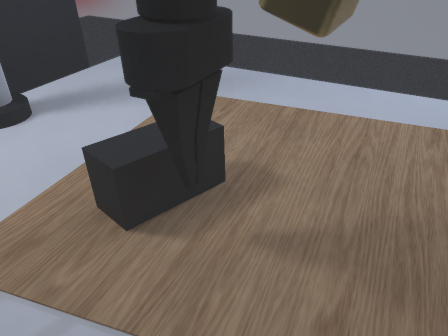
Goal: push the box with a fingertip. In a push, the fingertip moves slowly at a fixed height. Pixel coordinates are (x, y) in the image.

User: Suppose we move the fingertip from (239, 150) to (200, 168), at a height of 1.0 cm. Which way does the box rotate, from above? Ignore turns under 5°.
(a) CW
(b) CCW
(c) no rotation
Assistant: c
